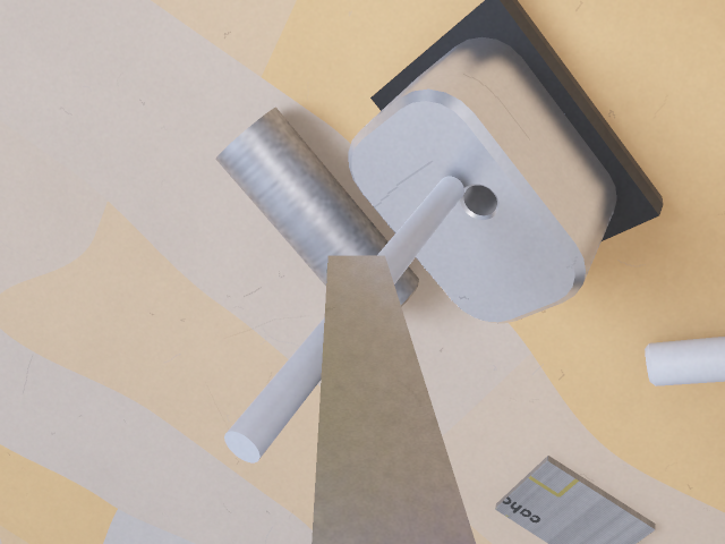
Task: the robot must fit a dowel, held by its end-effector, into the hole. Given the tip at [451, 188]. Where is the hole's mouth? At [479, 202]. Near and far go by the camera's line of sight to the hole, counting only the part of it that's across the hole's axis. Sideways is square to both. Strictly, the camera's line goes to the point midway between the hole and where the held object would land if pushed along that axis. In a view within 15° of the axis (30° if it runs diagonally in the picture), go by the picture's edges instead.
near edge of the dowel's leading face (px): [458, 179]
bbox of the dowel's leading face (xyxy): [439, 176, 464, 200]
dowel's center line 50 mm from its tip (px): [293, 383]
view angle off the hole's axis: 37 degrees
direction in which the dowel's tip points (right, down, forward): [0.47, -0.54, 0.70]
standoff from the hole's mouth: 1 mm
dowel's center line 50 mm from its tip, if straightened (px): [293, 393]
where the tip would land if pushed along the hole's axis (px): [454, 184]
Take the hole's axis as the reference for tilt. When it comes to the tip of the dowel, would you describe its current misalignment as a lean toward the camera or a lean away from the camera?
Away
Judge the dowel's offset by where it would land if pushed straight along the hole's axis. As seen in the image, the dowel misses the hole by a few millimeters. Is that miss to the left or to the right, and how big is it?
To the left, 5 mm
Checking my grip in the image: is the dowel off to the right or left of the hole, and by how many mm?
Left, 5 mm
